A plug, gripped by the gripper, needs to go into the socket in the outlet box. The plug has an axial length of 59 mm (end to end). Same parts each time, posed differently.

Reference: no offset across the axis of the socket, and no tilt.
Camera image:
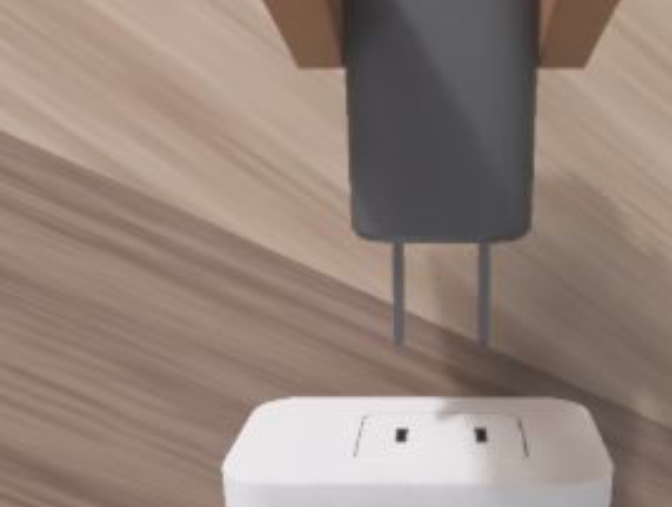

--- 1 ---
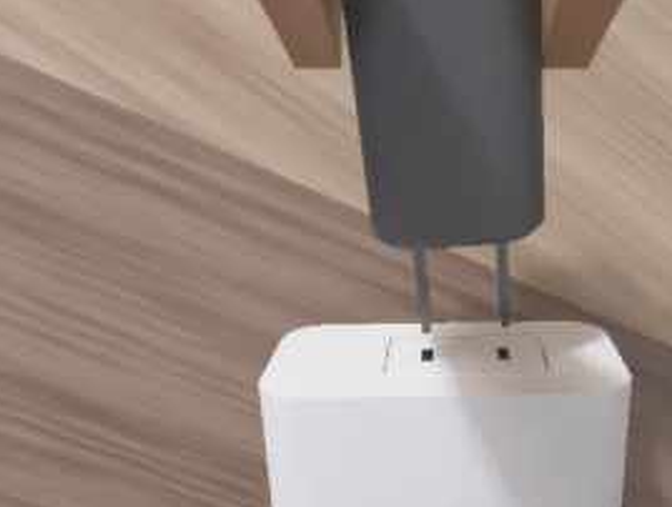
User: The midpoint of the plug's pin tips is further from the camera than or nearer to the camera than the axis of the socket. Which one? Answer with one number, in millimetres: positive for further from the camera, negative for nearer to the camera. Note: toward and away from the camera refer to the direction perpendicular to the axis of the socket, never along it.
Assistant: -2
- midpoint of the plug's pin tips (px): [465, 323]
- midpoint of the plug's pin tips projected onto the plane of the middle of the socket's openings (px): [466, 358]

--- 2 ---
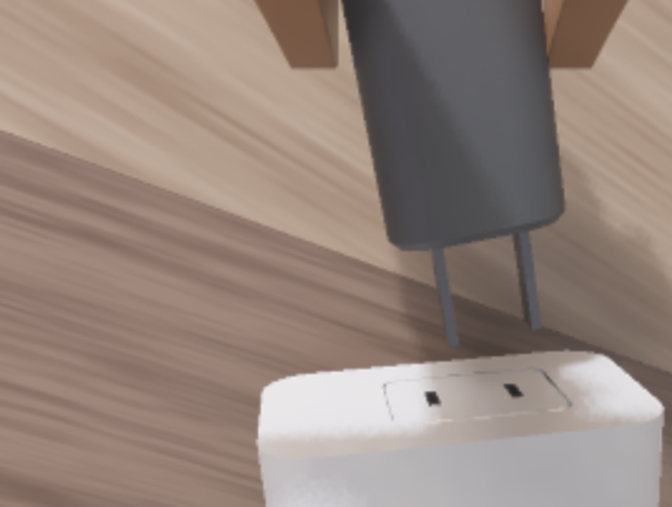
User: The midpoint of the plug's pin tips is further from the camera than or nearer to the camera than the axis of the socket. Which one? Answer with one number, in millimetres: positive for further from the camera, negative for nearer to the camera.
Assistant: 4
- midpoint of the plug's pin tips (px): [493, 334]
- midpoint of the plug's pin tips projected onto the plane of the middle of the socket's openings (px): [494, 385]

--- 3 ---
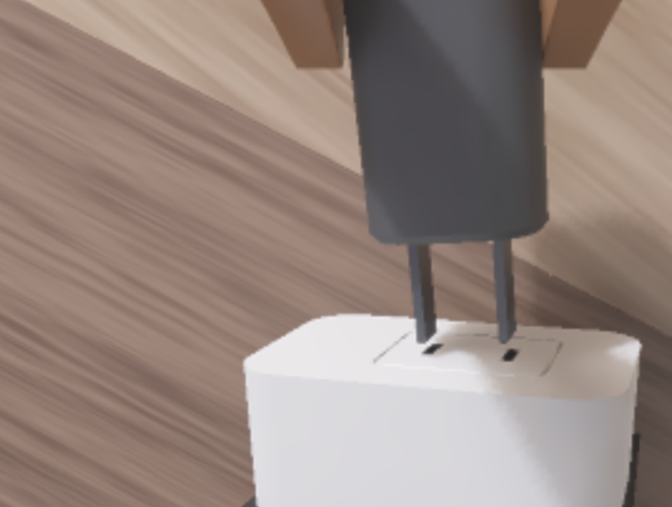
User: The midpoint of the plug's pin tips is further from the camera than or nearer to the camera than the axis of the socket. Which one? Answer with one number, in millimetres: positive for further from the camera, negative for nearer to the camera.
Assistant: -3
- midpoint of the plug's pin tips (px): [467, 338]
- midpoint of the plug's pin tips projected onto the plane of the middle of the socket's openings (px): [466, 356]
